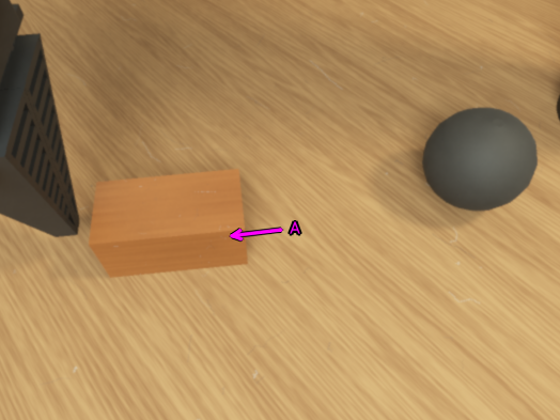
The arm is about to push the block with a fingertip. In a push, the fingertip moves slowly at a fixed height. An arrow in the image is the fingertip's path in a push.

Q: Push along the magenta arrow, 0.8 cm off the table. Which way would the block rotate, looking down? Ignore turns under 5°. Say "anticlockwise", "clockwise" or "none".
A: none
